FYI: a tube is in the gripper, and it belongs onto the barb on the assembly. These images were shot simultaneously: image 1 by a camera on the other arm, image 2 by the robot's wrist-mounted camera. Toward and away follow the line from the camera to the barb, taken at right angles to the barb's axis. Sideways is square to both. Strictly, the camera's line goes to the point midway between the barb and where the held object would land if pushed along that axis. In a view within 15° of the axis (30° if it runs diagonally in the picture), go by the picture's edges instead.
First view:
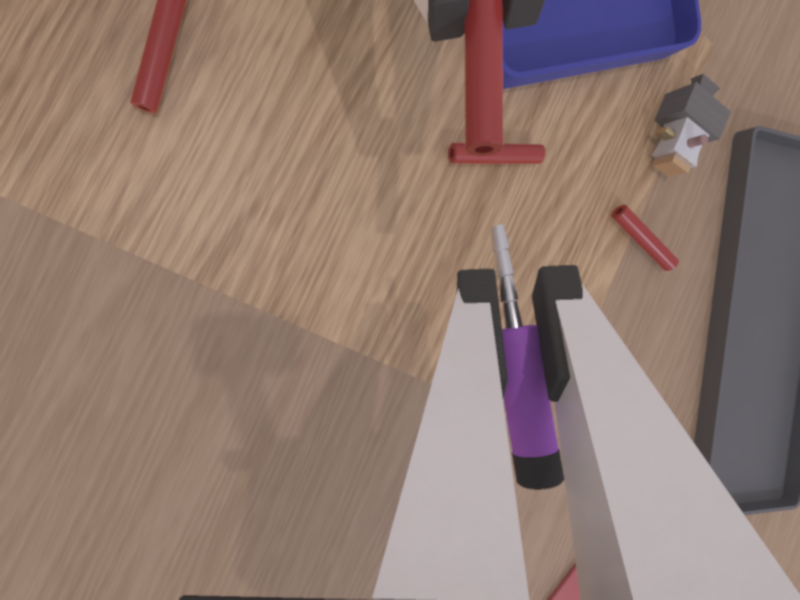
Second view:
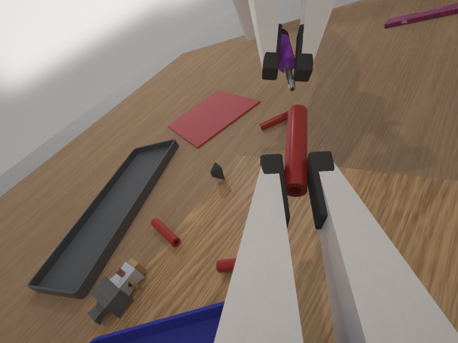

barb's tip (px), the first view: (497, 226)
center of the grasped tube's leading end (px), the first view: (483, 149)
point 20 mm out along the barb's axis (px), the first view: (484, 150)
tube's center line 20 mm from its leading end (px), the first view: (483, 74)
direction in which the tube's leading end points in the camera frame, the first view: [-0.01, 1.00, -0.06]
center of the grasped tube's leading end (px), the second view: (297, 111)
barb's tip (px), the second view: (292, 89)
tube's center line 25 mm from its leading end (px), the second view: (296, 146)
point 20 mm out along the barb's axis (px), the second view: (297, 111)
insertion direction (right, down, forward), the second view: [0.02, -0.78, 0.63]
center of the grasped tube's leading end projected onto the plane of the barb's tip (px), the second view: (292, 89)
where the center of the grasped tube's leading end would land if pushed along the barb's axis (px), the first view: (496, 226)
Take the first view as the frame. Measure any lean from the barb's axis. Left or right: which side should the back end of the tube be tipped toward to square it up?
Left
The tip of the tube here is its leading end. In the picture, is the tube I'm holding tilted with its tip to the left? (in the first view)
Yes
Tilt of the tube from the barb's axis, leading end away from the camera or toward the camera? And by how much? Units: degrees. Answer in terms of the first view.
2.7° toward
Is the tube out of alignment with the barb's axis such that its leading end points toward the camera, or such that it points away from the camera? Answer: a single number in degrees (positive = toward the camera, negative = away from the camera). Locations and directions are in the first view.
2.7
